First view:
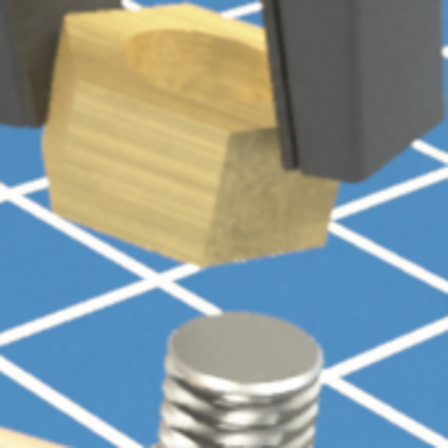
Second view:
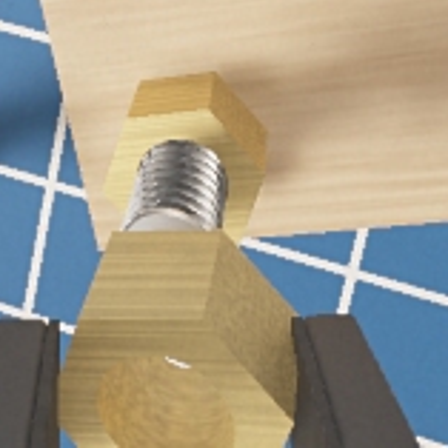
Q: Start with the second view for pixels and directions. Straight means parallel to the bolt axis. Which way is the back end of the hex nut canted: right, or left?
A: It's canted left.
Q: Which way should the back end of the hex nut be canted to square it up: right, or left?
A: It should be canted right.
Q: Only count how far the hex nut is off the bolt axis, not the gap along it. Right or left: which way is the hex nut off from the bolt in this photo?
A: It's off to the right.
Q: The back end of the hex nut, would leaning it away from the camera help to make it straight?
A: No
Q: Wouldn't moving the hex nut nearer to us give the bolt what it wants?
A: No
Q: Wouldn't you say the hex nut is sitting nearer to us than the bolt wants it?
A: Yes
